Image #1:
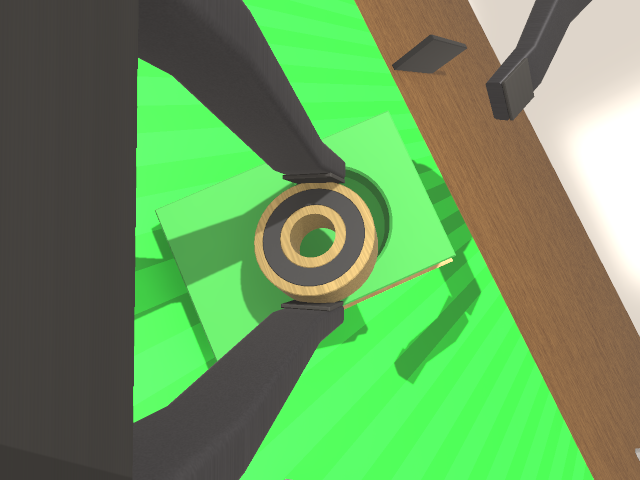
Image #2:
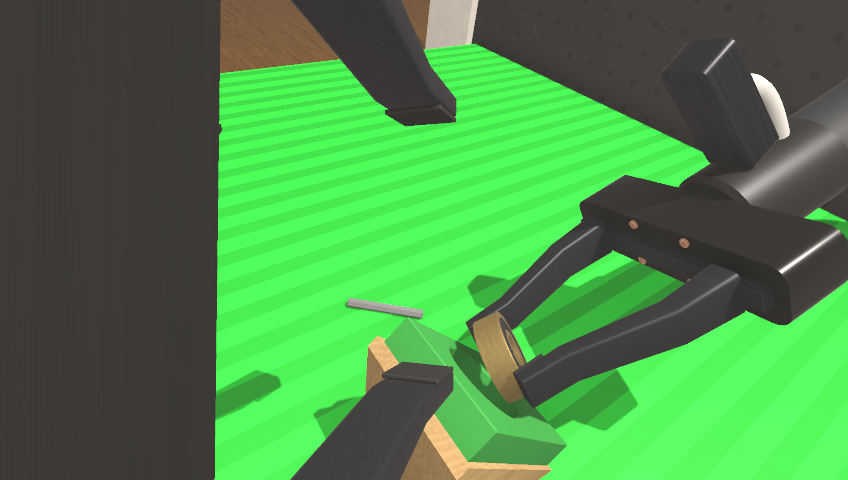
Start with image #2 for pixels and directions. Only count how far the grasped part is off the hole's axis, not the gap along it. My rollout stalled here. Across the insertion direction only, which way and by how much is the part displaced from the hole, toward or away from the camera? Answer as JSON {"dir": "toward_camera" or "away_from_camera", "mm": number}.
{"dir": "away_from_camera", "mm": 12}
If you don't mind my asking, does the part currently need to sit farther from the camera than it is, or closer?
closer
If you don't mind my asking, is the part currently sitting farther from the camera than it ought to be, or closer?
farther
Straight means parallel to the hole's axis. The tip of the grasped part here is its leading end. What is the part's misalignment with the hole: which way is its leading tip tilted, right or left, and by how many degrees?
Left, 21 degrees
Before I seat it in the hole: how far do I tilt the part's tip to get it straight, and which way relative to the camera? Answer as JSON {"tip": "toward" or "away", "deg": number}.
{"tip": "toward", "deg": 2}
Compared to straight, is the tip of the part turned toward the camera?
No
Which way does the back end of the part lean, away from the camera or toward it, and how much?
Toward the camera, 2 degrees.
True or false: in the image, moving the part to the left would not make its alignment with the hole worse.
False
